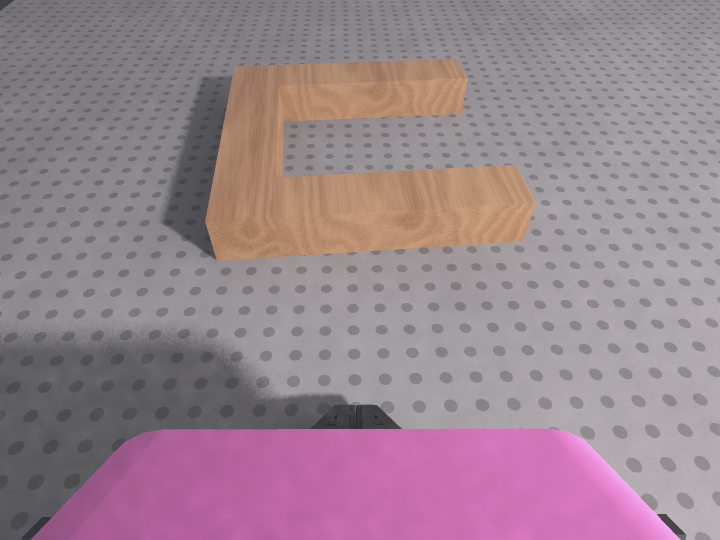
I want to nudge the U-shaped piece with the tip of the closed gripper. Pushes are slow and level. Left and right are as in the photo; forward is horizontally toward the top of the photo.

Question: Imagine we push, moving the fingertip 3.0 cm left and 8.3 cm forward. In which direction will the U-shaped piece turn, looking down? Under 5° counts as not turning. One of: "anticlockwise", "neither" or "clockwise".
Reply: clockwise

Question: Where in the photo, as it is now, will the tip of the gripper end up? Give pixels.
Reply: [279, 216]

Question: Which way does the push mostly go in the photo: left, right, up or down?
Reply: up

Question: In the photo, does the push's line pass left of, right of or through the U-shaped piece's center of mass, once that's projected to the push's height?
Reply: Left of it

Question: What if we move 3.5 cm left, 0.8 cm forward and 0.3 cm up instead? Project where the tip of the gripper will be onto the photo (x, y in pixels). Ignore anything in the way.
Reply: [229, 382]
